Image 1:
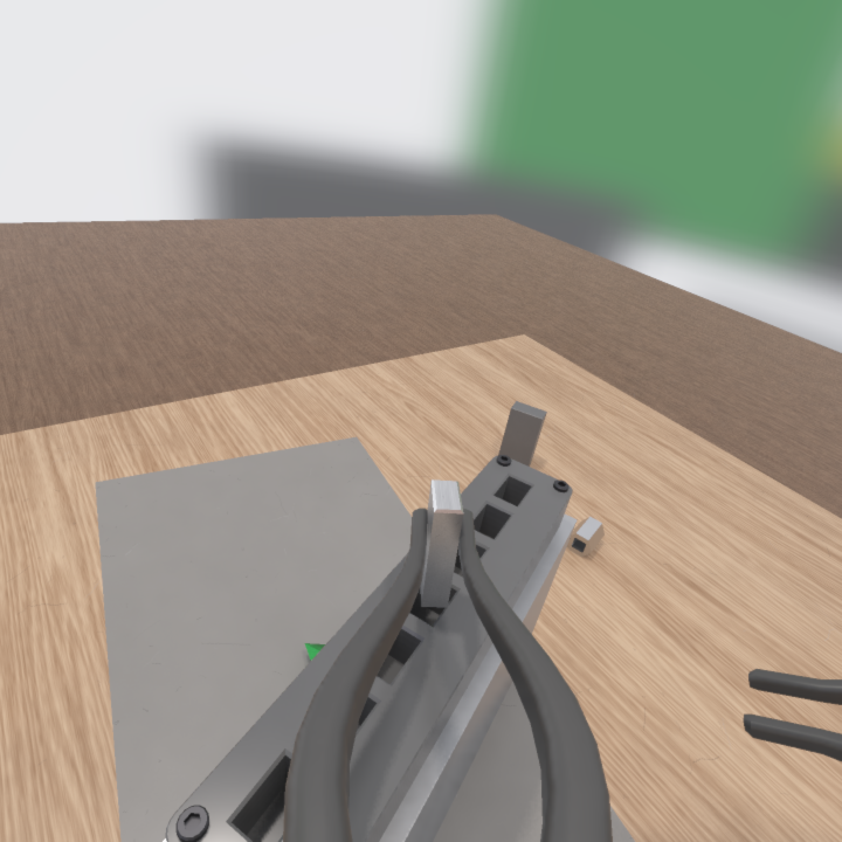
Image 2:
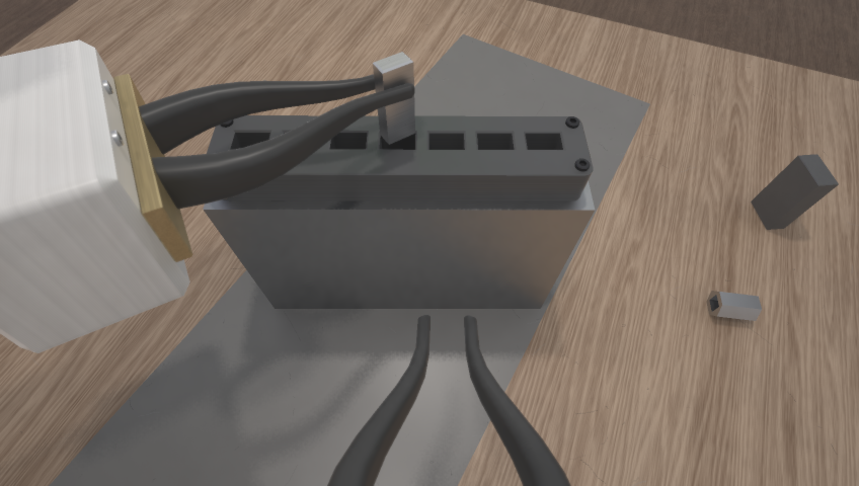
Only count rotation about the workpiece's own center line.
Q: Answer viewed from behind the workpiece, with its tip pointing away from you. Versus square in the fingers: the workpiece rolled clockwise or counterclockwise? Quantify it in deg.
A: counterclockwise, 4°
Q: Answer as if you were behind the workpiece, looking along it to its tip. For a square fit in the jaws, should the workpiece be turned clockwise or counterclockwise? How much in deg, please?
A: clockwise, 4°
